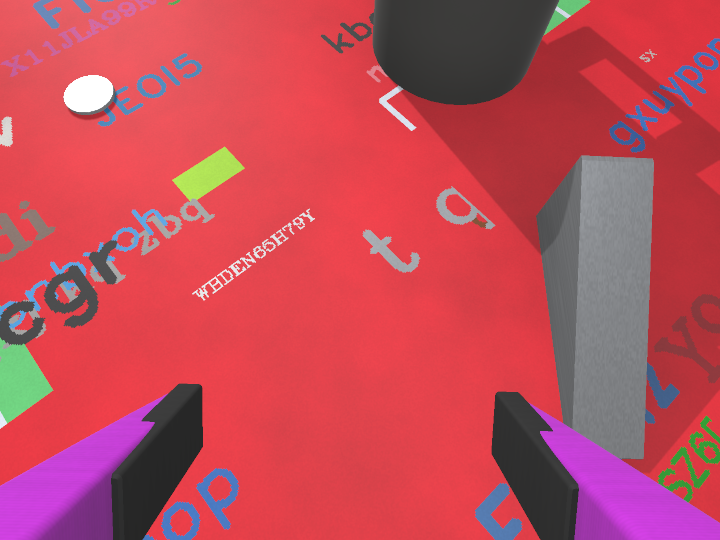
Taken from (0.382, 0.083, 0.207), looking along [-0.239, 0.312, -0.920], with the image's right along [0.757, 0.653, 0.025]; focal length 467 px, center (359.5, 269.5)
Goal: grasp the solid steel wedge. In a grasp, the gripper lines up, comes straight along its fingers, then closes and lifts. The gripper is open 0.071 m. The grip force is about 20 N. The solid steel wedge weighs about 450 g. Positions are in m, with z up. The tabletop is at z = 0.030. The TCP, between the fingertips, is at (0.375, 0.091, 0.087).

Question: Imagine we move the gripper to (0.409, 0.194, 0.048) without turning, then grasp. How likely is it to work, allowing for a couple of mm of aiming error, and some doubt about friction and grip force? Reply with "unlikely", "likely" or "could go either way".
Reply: likely

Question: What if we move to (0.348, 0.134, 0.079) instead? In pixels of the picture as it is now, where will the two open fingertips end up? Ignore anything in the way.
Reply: (257, 247) and (490, 254)

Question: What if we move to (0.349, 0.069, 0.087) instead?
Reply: (59, 413) and (351, 420)
